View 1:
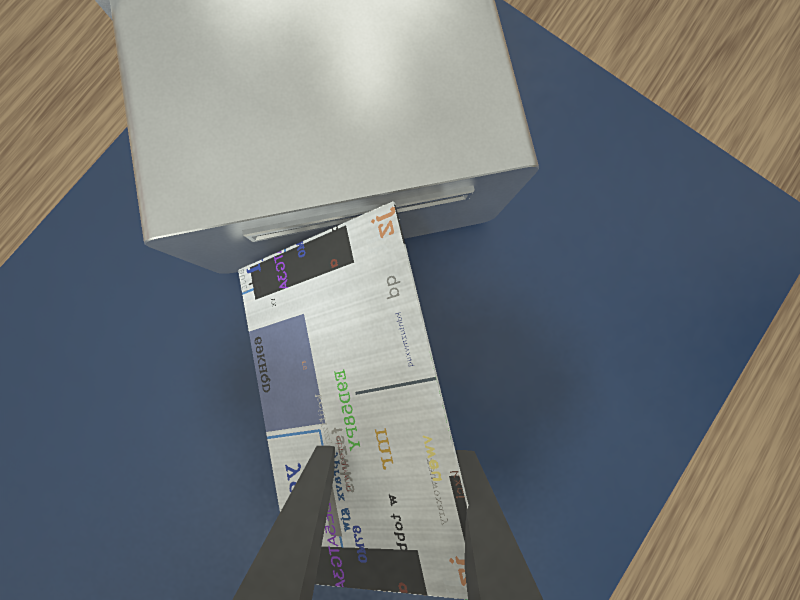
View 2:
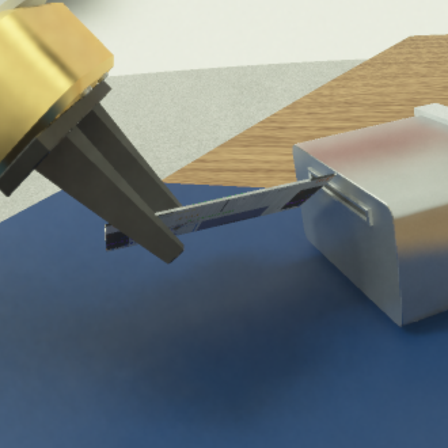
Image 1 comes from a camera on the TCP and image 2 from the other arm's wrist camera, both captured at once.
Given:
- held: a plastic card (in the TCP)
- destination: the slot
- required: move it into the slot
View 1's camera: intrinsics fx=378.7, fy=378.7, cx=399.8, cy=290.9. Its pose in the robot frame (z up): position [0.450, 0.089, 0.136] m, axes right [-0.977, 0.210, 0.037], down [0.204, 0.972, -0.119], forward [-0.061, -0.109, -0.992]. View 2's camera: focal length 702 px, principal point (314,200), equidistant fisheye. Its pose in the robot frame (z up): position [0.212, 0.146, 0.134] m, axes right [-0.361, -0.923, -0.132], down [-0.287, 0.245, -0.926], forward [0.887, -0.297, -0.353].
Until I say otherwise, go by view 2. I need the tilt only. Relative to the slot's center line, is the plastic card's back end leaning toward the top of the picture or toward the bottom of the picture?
up
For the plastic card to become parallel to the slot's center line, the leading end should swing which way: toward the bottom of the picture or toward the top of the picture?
up
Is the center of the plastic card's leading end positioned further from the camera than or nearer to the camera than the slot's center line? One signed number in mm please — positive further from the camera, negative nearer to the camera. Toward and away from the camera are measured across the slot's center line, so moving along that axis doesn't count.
15
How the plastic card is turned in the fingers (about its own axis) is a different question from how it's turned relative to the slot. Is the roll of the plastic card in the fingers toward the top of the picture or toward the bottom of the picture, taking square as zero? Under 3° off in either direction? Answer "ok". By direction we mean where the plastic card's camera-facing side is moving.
up
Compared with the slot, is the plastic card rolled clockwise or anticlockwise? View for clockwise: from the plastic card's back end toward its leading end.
anticlockwise
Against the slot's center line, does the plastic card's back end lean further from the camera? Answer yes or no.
no
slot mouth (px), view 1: (362,217)
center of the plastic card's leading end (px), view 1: (307,239)
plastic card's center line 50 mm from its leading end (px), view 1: (346,431)
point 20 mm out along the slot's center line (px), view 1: (377,292)
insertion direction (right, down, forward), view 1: [-0.21, -0.97, 0.11]
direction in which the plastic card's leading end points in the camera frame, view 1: [-0.23, -0.96, 0.15]
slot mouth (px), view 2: (334,194)
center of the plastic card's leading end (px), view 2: (316,191)
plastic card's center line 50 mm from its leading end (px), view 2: (196,218)
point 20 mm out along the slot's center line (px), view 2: (286,207)
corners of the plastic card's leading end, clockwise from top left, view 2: (299,204), (335,173), (336,176), (300,206)
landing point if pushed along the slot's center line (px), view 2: (321,190)
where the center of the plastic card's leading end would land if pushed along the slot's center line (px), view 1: (306,231)
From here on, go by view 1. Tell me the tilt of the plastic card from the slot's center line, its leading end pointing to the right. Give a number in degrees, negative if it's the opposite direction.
-1
